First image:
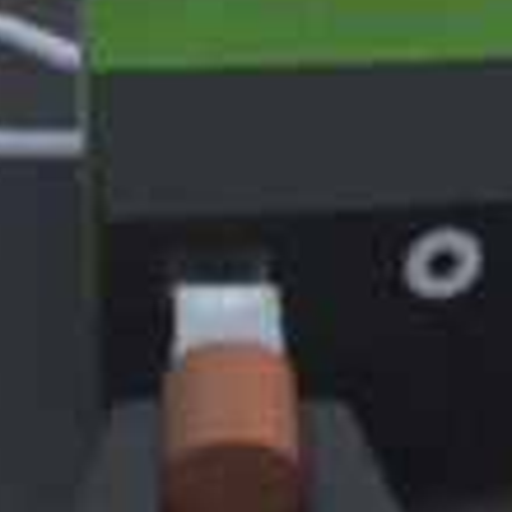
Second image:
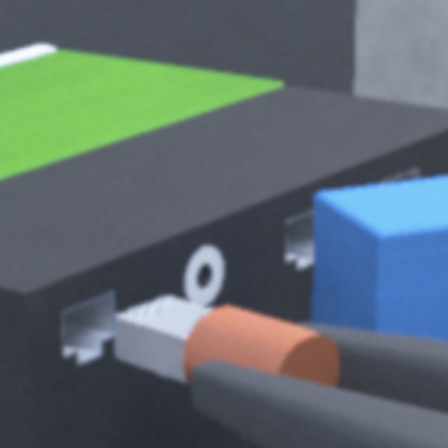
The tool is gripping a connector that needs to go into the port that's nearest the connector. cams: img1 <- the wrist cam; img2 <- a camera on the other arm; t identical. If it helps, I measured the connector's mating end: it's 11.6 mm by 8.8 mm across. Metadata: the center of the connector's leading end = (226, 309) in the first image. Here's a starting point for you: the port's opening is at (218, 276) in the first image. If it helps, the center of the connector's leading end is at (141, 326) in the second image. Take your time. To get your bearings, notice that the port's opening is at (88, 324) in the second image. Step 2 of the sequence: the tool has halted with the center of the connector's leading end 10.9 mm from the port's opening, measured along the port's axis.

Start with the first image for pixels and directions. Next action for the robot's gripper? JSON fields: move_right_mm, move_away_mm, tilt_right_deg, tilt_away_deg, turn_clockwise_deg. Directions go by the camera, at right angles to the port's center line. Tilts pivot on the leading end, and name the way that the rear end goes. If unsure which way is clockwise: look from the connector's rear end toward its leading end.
{"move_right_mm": -0.1, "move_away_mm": 2.0, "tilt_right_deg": 6, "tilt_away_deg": 1, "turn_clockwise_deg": 1}
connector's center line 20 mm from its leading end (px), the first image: (229, 409)
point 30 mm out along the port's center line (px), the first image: (249, 418)
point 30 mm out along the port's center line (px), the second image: (243, 363)
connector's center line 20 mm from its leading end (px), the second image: (238, 356)
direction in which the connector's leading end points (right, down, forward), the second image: [-0.67, -0.28, 0.69]
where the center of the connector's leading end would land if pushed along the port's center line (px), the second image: (86, 312)
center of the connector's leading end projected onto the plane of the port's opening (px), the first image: (215, 263)

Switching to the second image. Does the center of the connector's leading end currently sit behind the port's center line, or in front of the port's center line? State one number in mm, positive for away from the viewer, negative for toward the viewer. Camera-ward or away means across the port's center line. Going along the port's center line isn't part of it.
-1

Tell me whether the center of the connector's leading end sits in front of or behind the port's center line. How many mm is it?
in front, 1 mm
